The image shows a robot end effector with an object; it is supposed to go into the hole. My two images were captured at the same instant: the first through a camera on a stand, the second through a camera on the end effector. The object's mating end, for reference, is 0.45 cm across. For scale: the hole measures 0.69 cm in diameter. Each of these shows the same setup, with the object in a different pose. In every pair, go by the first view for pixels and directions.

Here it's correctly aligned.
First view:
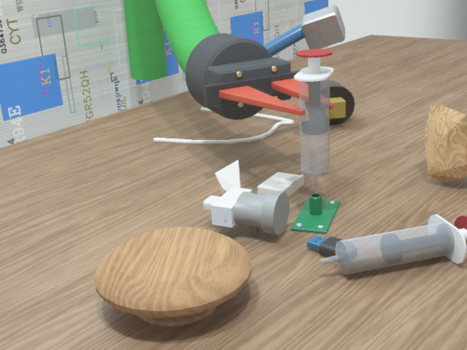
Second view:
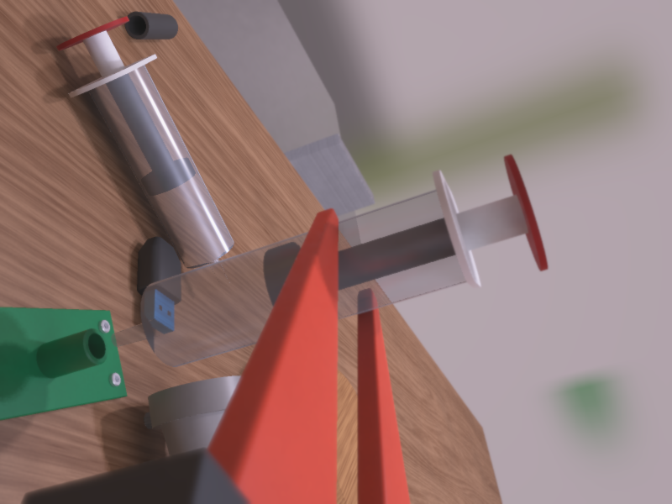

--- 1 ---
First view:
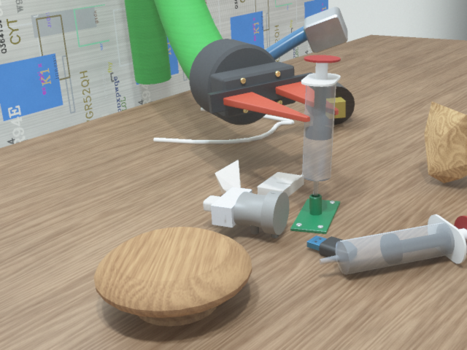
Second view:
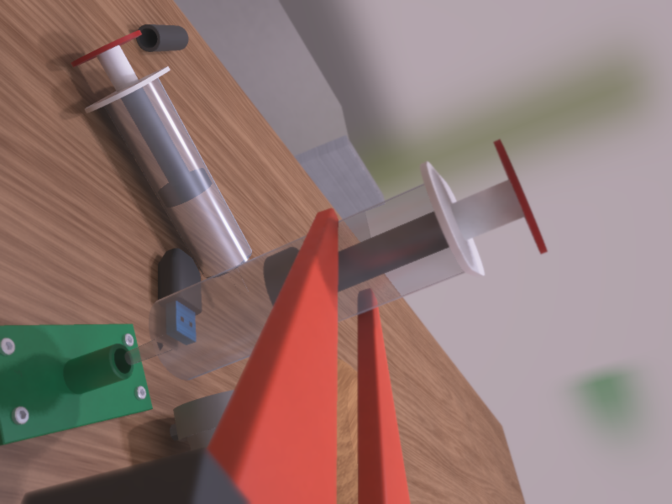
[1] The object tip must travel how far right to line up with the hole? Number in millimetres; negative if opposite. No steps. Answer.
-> 0.1

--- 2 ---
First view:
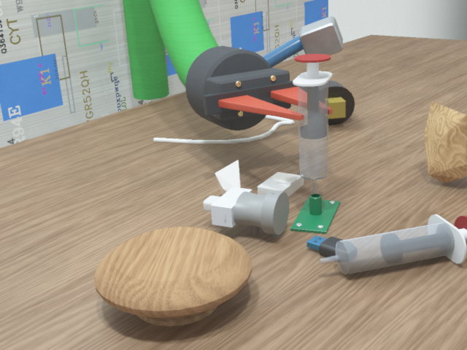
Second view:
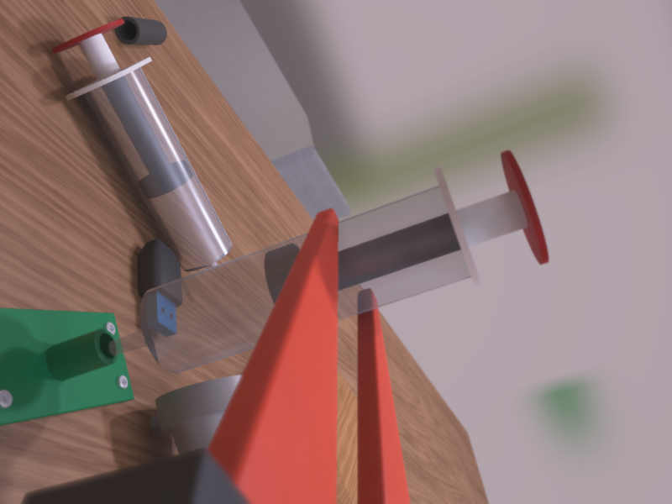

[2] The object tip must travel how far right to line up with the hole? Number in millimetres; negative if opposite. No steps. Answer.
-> 1.0

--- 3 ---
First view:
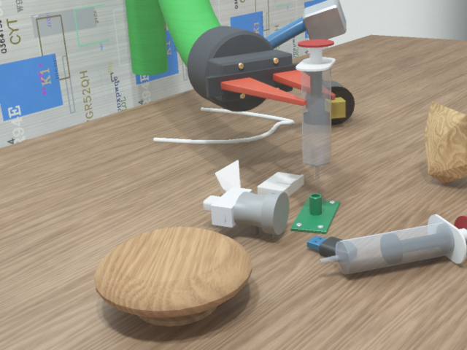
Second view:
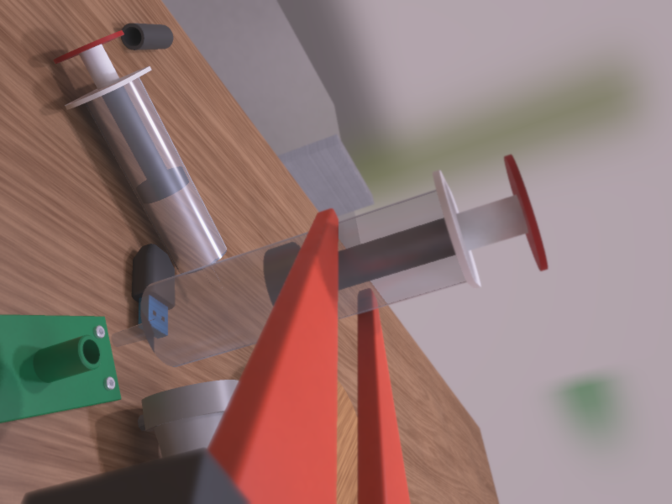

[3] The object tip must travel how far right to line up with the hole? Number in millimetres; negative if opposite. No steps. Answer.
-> -1.3
